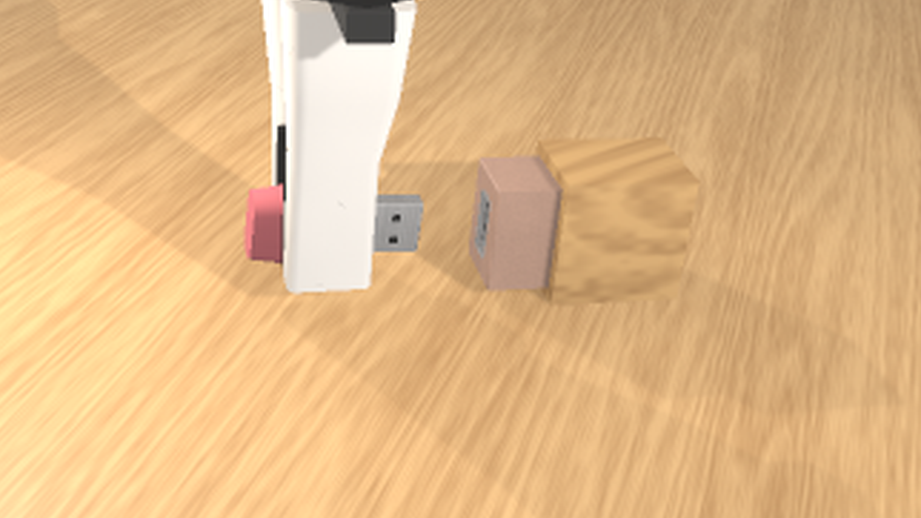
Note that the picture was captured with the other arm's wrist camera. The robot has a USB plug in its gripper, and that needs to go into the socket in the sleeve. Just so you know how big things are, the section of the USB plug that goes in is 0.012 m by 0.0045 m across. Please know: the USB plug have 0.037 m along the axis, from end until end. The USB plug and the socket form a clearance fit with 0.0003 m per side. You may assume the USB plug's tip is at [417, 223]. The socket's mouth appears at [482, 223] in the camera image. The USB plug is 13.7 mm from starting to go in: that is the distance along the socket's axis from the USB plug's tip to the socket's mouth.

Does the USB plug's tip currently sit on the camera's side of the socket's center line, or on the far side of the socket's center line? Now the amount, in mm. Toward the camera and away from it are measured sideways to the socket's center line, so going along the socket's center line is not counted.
Hard to tell from this view: probably between 1.0 mm to the far side and 11.0 mm to the far side. A closer look or another angle would help.
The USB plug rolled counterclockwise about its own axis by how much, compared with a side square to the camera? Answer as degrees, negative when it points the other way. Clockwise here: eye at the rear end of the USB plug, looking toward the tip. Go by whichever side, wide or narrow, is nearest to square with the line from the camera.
-29.8
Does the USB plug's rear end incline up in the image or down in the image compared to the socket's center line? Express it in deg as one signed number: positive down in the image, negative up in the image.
-1.4
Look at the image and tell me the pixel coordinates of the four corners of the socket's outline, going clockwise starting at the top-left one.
[482, 192], [489, 203], [482, 254], [476, 243]
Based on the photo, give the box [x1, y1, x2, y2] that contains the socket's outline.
[476, 192, 489, 254]
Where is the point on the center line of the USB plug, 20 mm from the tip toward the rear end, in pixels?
[327, 223]
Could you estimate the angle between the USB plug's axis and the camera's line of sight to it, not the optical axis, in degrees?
73.7
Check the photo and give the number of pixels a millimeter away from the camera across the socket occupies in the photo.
1.3
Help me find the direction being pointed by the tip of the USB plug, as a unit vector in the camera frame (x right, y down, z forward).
[0.95, 0.01, 0.32]
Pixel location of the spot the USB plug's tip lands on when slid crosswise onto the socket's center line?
[421, 225]
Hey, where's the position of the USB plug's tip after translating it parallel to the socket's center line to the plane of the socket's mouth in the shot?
[478, 221]
